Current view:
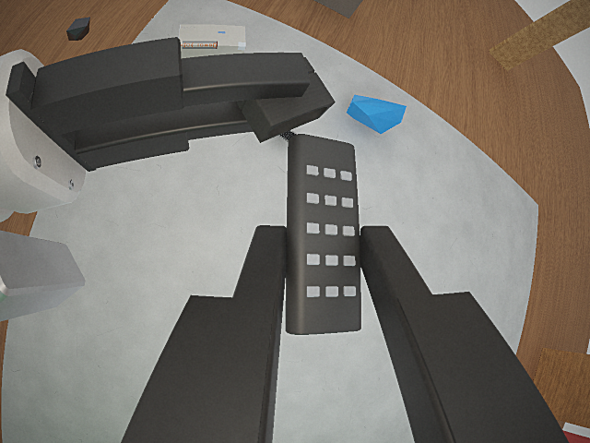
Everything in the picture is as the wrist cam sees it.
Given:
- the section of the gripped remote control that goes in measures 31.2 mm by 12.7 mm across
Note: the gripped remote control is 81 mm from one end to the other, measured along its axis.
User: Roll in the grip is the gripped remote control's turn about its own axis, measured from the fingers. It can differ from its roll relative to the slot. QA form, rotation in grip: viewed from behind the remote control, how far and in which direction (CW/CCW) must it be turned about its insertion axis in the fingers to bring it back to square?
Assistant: 20° CCW

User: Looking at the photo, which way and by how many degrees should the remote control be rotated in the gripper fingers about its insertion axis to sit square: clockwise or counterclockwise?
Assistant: counterclockwise, 20°

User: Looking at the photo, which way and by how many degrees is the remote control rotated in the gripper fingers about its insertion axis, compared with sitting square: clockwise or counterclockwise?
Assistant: clockwise, 20°

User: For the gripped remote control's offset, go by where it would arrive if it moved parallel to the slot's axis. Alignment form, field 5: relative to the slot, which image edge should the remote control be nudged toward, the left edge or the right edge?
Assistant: Left edge

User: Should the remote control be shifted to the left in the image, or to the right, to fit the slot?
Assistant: It should be shifted to the left.

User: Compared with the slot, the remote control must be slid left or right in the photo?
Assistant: Left

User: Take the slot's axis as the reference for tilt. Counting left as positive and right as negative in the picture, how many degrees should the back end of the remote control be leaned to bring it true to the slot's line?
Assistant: -25°

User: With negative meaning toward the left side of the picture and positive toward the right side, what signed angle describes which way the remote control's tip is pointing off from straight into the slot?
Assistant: +25°

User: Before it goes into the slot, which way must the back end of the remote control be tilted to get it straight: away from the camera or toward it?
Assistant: The back end must be tilted 25° away from the camera.

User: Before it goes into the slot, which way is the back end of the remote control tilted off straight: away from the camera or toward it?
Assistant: The back end is tilted 25° toward the camera.
